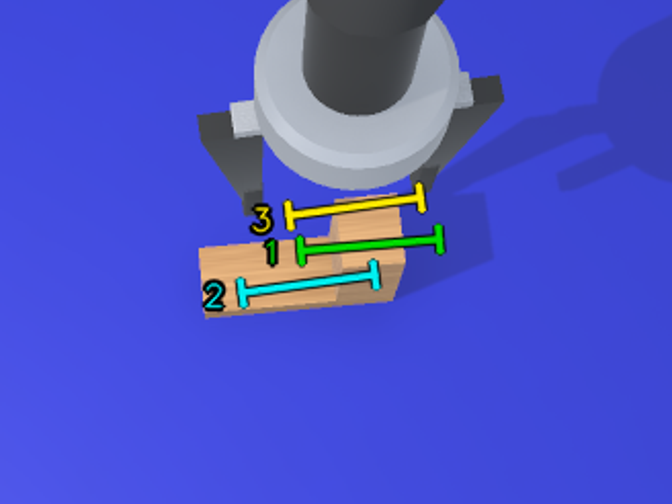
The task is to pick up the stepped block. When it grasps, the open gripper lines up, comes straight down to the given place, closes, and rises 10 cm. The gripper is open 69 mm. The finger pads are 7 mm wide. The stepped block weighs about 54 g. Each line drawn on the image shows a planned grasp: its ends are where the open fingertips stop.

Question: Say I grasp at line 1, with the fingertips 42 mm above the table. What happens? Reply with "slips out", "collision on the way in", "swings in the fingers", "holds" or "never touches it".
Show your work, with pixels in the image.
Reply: Open fingertips: (300, 250) and (439, 239)
Way in: clear.
The fingers overlap it by 20 mm from their tips.
Width at the pads: 29 mm
Once gripped, the pads press on it head-on.
Weight: about 54 g
Center of mass: (338, 258), 12 mm horizontally from the middle of where it's gripped
The pads can hold that.
Answer: holds
